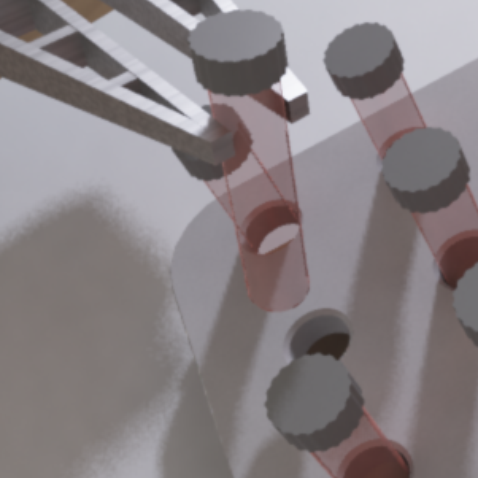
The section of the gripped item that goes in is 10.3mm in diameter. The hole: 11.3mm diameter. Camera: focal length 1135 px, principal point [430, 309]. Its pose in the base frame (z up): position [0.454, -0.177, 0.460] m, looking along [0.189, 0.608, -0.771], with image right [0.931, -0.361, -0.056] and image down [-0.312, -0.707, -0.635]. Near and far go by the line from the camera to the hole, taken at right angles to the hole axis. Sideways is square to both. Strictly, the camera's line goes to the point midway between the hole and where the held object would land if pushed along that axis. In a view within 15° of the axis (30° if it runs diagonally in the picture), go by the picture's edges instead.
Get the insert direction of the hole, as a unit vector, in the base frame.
[0.26, 0.00, -0.97]

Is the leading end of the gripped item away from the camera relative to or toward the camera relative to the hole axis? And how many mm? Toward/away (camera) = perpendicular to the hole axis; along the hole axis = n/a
Away, 2.6 mm

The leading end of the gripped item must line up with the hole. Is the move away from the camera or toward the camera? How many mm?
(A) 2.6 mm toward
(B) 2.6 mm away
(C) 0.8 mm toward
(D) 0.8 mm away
A

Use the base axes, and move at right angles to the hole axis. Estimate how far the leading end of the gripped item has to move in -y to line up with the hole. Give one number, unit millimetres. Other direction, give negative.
2.4

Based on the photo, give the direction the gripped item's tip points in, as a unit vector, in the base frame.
[-0.06, -0.06, -1.00]

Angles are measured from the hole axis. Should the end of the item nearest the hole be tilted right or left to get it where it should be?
right

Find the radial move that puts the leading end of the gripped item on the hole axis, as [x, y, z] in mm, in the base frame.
[0.8, -2.4, 0.2]

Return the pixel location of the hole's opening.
[317, 340]

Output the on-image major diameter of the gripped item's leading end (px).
56 px

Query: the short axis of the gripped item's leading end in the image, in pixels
39 px

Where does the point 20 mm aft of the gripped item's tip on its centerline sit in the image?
[263, 199]

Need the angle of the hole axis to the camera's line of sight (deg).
39 deg

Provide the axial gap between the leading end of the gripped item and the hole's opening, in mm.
12.9 mm

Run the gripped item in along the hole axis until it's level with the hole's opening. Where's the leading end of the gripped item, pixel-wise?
[309, 332]

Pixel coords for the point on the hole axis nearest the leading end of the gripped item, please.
[288, 299]

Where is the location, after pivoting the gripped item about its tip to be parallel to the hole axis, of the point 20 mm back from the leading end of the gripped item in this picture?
[226, 220]

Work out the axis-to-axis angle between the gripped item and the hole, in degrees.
19 deg
